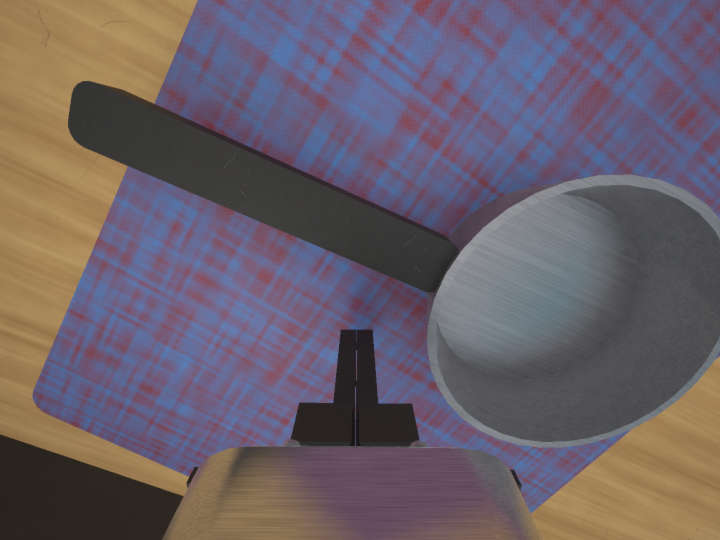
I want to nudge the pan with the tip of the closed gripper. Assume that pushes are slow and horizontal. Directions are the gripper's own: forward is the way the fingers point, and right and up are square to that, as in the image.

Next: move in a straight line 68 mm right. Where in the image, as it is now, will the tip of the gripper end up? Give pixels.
(491, 347)

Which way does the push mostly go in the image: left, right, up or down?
right

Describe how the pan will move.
It slides, and turns counterclockwise by about 20° (seen from above).
